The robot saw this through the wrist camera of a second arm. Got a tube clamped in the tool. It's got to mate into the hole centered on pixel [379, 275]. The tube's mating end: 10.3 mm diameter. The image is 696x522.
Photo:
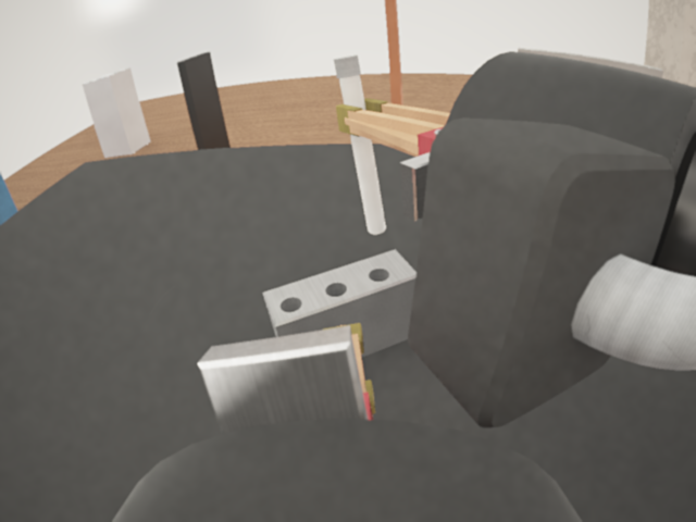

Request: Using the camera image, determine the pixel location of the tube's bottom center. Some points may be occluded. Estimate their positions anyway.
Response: [377, 230]
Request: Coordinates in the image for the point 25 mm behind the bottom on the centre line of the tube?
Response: [370, 191]
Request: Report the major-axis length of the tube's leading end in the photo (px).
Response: 16
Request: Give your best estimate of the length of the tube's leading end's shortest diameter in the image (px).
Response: 8
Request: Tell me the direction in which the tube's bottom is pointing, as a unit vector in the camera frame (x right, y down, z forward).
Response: [0.19, 0.83, 0.52]
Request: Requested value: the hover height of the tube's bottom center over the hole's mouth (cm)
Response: 1.88
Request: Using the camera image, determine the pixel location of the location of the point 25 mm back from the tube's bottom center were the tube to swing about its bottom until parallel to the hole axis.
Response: [374, 192]
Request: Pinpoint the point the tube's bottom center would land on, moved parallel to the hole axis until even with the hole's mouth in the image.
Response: [378, 256]
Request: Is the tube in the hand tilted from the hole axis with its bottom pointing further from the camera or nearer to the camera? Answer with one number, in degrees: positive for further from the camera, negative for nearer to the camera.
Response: -4
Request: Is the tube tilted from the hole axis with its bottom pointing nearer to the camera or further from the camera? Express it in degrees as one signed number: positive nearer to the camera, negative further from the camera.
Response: 4
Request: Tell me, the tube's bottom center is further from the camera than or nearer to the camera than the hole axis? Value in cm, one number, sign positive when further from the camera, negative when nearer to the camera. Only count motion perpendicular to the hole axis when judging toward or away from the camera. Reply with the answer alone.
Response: 1.82
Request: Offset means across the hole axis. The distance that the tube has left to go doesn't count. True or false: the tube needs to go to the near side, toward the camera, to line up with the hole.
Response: True
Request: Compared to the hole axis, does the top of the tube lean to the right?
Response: No
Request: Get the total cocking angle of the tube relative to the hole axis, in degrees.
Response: 7
